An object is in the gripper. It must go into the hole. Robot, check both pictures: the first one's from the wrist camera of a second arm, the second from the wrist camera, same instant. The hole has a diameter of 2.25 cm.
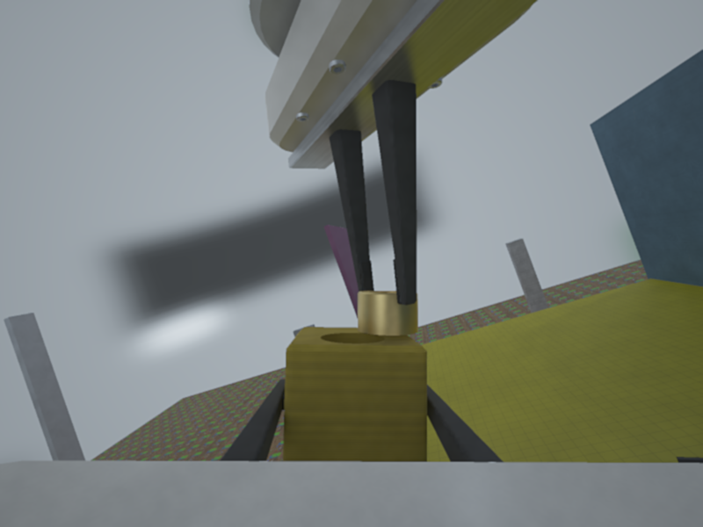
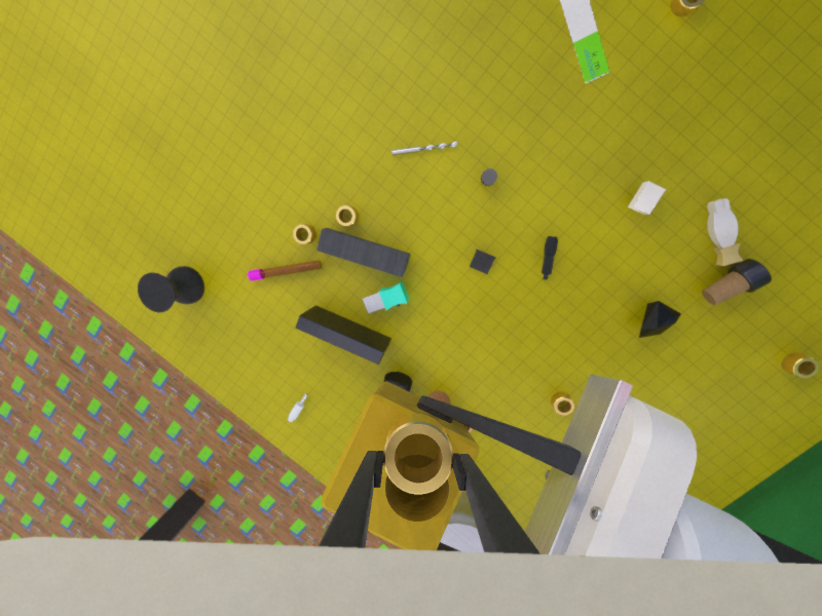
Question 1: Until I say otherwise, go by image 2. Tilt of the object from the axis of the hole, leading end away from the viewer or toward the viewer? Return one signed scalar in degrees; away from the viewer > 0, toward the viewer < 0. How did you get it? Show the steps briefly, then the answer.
If it were straight, the object would be seen about 14° from end-on
It's seen about 15° from end-on
Its rear end leans 15 - 14 = 1° away from the viewer, so its leading end points toward the viewer
Final answer: -1
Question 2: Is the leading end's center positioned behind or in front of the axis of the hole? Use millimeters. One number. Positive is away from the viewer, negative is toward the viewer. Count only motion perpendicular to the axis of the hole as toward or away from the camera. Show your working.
Image 2: leading end at (417, 445), hole at (416, 487)
Image 1: leading end at (387, 330), hole at (352, 337)
Let g be the gap along the axis, d the offset away from image 2's camera, and s the offset to the right in image 2
s ≈ 0.8 mm
In image 2 it looks -13.3 mm out along the axis: 0.33 g + 0.95 d - 0.01 s = -13.3
In image 1 it looks 3.0 mm out along the axis: 0.99 g - 0.08 d - 0.14 s = 3.0
Solving: g = 2.0 mm, d = -14.7 mm
Final answer: -14.7
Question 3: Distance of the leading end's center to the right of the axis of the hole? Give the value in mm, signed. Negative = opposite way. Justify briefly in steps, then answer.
Leading end at (417, 445), hole at (416, 487)
Gap along the axis ≈ 1.9 mm
Pushed straight in, it lands at (417, 444)
Its miss has a component of 2.2 px to the right
Scale that way ≈ 2.82 px/mm
Offset = 2.2 / 2.82 = 0.8 mm
Final answer: 0.8
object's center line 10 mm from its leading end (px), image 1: (387, 303)
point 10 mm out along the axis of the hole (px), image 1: (352, 309)
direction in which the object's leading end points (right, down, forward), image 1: [-0.01, 1.00, -0.05]
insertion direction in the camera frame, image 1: [-0.02, 1.00, -0.07]
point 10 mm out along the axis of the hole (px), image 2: (417, 498)
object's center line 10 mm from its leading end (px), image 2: (418, 454)
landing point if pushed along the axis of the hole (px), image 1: (387, 335)
